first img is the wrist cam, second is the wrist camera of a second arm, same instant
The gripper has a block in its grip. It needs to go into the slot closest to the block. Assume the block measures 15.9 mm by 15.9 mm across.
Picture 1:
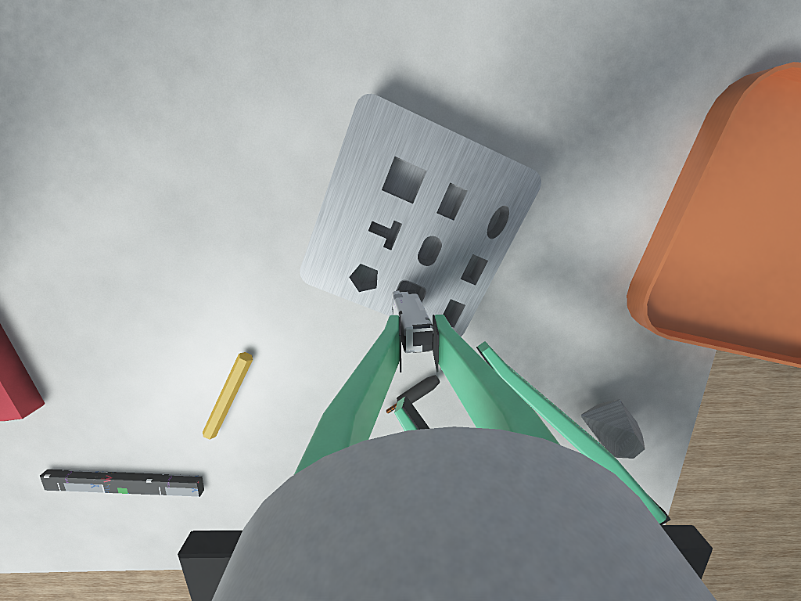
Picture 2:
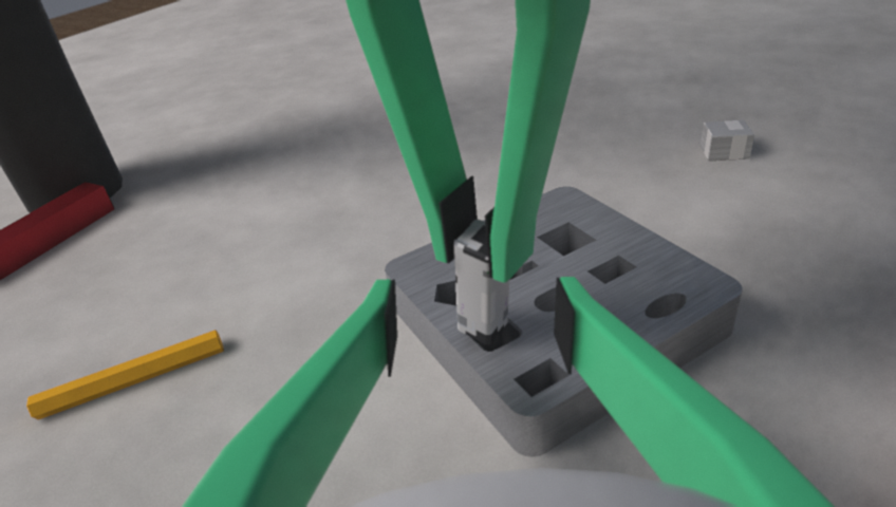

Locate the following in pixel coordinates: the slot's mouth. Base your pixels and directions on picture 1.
(409, 296)

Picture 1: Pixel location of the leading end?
(404, 301)

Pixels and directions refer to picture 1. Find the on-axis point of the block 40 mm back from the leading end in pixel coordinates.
(415, 331)

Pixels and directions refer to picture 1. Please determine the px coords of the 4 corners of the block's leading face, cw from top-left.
(393, 291), (414, 290), (414, 310), (393, 311)

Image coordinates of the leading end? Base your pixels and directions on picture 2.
(482, 325)

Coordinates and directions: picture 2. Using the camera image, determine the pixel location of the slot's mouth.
(493, 330)

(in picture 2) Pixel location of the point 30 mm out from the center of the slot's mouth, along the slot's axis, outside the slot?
(488, 273)

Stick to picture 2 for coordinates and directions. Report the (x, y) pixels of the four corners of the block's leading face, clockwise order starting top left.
(477, 307), (506, 321), (488, 345), (458, 329)

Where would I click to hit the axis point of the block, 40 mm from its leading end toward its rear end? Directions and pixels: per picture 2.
(483, 256)

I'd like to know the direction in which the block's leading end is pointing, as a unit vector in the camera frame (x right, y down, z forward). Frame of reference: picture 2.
[0.04, 0.70, 0.71]

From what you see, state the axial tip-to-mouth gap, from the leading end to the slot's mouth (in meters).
0.0032 m

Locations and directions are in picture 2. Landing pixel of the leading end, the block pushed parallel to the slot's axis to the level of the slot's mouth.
(483, 331)

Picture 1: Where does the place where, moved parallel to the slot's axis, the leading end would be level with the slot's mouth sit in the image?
(403, 299)

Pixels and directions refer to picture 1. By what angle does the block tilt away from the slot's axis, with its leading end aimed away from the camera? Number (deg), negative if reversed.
-6

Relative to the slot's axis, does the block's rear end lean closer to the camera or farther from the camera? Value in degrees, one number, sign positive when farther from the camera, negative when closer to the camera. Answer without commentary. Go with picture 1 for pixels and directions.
6

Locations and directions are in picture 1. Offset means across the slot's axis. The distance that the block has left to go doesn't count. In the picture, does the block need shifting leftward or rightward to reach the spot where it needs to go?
It needs shifting rightward.

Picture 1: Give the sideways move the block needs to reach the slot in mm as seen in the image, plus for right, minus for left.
+3.5 mm

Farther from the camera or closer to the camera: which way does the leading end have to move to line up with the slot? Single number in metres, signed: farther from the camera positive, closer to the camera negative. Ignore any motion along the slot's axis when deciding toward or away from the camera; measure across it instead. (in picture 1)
-0.0021

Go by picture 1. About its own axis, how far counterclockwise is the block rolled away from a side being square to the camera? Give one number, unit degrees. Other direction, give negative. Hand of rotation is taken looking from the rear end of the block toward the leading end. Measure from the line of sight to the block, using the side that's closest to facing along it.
-19

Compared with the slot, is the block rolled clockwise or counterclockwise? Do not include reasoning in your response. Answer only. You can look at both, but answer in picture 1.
counterclockwise

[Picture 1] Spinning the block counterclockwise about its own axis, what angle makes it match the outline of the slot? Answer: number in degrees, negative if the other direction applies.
-24

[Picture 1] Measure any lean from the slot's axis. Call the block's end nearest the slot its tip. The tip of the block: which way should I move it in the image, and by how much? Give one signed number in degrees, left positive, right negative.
-8°
